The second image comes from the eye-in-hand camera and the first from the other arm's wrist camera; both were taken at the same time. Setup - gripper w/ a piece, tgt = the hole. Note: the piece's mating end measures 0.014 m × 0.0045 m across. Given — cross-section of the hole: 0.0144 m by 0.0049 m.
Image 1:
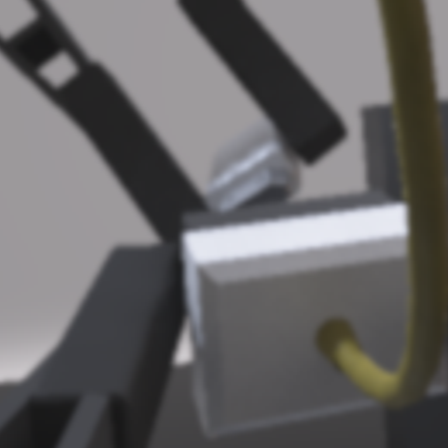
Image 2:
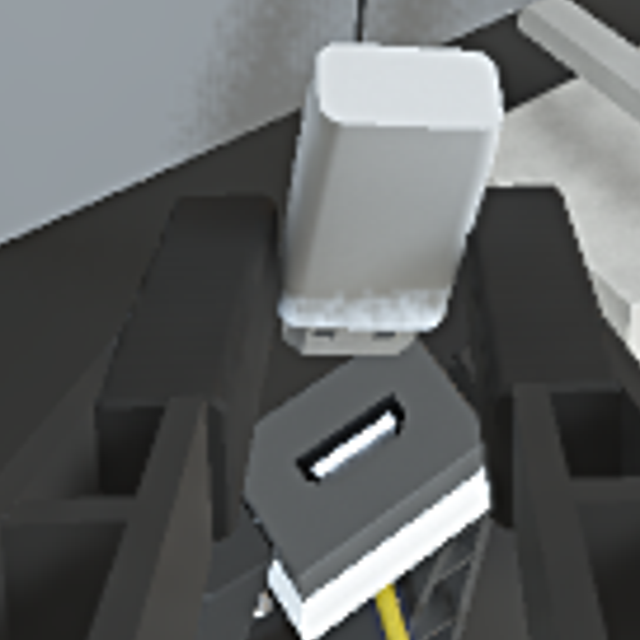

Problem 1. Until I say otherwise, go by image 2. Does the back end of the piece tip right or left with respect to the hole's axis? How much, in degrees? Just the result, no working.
11 degrees right
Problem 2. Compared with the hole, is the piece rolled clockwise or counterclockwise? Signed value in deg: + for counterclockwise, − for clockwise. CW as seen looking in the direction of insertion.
-32
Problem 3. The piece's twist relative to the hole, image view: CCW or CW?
CW
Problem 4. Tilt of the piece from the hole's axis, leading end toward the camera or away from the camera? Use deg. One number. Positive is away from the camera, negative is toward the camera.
-7
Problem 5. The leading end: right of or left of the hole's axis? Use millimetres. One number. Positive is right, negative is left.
+0.7
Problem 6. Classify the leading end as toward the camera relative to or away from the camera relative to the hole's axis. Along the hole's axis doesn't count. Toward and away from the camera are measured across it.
Away
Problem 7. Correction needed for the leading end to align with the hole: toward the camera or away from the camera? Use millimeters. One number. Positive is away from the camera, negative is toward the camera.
-1.4
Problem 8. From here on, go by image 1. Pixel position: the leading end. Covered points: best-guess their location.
(252,207)
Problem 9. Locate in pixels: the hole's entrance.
(286,264)
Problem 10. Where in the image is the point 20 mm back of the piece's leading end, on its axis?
(254,175)
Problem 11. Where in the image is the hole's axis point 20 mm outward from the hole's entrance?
(255,219)
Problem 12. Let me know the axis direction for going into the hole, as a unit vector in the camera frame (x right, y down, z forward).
[0.30, 0.18, -0.94]
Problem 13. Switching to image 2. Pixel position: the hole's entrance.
(354,442)
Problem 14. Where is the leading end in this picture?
(347,337)
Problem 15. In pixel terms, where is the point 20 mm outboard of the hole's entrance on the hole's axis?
(346,381)
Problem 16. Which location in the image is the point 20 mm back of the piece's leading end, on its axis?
(375,226)
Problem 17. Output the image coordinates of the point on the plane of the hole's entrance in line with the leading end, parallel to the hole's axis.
(358,430)
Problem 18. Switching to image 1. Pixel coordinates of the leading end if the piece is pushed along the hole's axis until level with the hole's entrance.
(295,269)
